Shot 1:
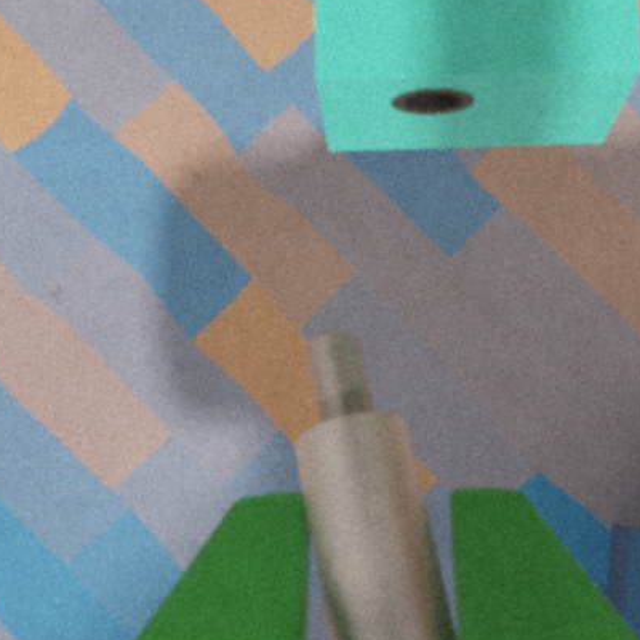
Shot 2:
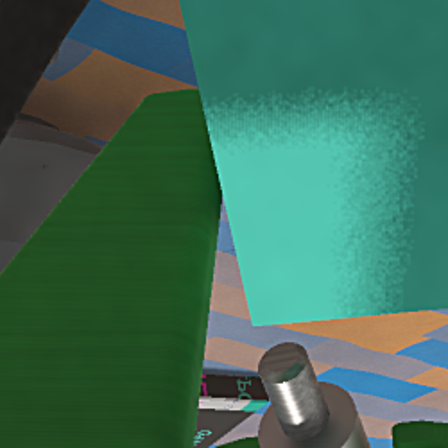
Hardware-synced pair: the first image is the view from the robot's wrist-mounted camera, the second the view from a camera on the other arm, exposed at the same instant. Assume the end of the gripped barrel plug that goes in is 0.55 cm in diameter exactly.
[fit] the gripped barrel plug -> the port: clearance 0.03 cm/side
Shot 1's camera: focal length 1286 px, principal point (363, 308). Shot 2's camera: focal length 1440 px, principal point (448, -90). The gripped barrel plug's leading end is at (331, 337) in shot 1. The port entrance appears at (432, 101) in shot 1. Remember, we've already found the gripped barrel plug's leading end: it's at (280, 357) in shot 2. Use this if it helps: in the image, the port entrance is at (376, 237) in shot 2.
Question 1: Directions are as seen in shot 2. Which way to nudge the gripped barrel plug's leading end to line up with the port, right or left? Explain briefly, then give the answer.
Tip at (280, 357), port at (376, 237)
Gap along the axis ≈ 24.6 mm
Pushed straight in, it lands at (259, 248)
Its miss has a component of 117.7 px left
Scale that way ≈ 10.69 px/mm
Offset = 117.7 / 10.69 = 11.0 mm
Final answer: right
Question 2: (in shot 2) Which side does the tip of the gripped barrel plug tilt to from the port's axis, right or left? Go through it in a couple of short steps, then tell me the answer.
Tip at (280, 357)
10 mm back along its center line: (304, 417)
If it were straight, that would be at (288, 394)
The difference has a component of 14.1 px right
At about 9.08 px/mm, that's 14.1 / 9.08 = 1.6 mm
Its back end leans asin(1.6 / 10) = 9° that way, so its tip points left
Final answer: left
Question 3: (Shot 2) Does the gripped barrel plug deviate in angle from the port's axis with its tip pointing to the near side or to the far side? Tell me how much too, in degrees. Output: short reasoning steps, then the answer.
Tip at (280, 357)
10 mm back along its center line: (304, 417)
If it were straight, that would be at (288, 394)
The difference has a component of 27.6 px to the near side
At about 8.74 px/mm, that's 27.6 / 8.74 = 3.2 mm
Its back end leans asin(3.2 / 10) = 19° that way, so its tip points to the far side
Final answer: 19° to the far side
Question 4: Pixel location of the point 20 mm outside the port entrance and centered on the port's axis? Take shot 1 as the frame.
(438, 290)
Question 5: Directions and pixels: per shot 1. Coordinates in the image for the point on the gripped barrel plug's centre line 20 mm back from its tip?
(369, 524)
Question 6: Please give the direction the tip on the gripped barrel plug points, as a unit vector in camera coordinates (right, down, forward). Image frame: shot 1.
[-0.19, -0.87, 0.45]
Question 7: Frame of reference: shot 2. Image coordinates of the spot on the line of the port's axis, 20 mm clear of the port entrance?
(382, 328)
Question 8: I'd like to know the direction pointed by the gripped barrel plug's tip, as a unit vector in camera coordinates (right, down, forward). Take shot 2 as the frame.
[-0.20, -0.83, -0.53]
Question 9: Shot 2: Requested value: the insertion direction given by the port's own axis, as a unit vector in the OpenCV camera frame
[0.00, -0.65, -0.76]
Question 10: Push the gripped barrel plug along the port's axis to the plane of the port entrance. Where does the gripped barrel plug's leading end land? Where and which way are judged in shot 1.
(326, 104)
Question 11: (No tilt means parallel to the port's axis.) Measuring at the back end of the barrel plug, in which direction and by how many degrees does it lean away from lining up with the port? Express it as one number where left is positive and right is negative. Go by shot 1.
-10°
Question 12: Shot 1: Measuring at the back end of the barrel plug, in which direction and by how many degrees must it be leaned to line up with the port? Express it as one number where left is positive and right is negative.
+10°
